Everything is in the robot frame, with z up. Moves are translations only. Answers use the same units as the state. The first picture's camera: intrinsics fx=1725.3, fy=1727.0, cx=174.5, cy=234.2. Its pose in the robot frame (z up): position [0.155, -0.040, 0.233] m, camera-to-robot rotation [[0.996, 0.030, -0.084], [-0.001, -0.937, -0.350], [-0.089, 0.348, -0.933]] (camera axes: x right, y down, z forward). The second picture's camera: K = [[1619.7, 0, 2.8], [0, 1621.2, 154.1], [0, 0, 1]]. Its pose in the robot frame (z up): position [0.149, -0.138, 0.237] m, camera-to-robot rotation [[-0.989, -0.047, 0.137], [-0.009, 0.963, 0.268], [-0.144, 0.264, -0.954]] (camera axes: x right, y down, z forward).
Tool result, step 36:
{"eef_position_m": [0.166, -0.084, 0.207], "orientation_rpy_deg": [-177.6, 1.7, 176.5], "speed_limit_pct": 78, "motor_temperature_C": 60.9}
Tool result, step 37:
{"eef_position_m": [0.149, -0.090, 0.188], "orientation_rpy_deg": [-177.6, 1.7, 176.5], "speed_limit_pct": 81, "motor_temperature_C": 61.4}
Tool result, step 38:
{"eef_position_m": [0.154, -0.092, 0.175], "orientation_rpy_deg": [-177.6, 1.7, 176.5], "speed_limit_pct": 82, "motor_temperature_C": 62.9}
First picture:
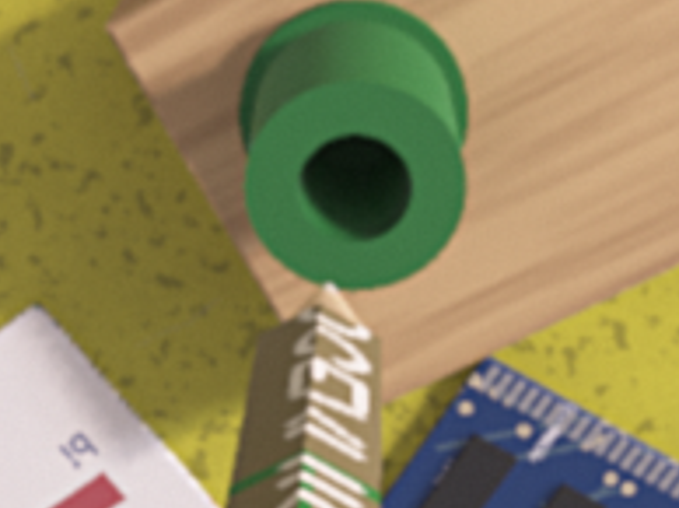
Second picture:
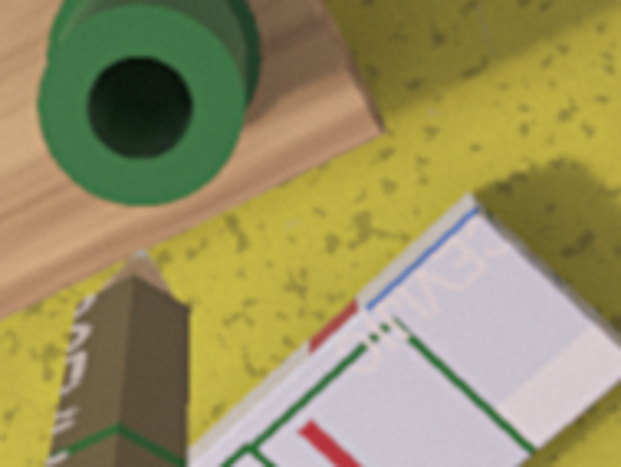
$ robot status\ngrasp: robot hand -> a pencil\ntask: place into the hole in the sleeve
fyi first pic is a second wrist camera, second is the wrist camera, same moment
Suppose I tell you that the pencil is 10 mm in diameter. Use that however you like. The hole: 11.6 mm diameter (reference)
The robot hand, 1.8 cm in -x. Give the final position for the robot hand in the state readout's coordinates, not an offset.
[0.136, -0.092, 0.175]

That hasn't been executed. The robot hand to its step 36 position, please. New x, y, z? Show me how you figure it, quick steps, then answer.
Now at [0.154, -0.092, 0.175]
Move by [0.012, 0.008, 0.032]
x: 0.154 + 0.012 = 0.166
y: -0.092 + 0.008 = -0.084
z: 0.175 + 0.032 = 0.207
Final answer: [0.166, -0.084, 0.207]

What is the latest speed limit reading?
82%
